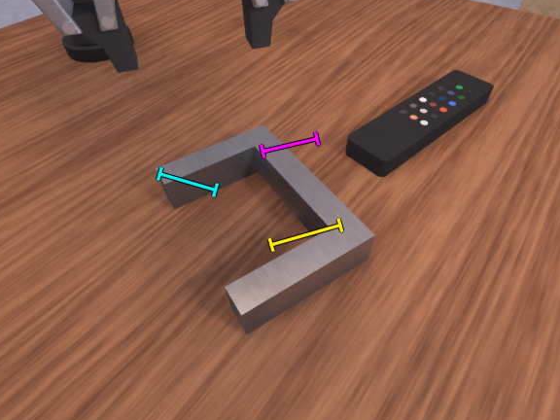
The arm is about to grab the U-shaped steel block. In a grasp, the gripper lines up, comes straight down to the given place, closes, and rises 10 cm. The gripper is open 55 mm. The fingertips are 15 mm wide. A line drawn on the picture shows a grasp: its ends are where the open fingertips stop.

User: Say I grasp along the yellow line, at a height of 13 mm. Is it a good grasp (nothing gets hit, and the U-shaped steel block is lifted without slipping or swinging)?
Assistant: No
